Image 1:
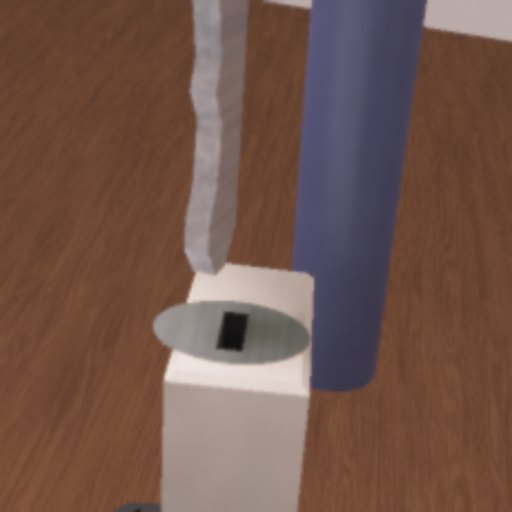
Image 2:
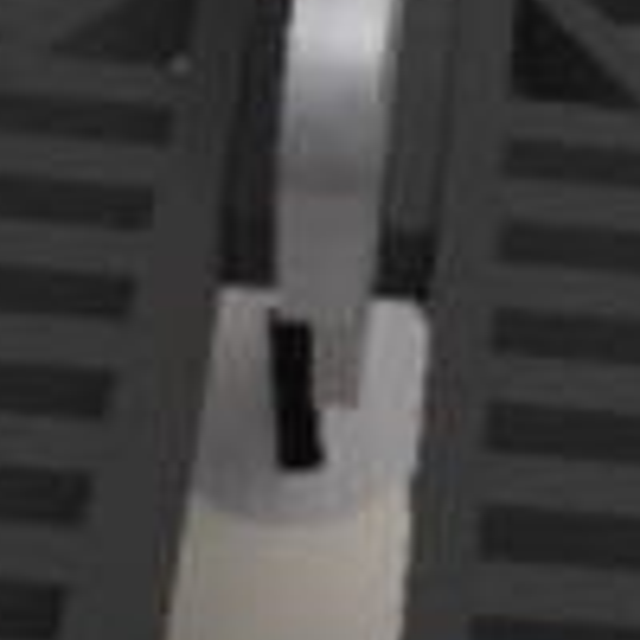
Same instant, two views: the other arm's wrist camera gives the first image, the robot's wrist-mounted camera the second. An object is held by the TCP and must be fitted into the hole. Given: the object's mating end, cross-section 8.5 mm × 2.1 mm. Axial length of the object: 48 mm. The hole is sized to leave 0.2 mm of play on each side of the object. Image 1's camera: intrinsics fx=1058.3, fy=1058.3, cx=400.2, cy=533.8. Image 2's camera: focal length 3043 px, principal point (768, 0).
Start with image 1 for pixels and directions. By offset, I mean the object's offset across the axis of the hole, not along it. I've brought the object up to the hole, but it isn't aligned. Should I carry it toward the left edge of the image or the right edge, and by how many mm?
The right edge, 2.4 mm
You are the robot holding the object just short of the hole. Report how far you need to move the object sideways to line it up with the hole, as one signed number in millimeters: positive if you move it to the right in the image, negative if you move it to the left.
+2.4 mm
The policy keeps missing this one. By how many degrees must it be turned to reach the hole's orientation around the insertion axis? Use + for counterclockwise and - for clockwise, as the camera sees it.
12°
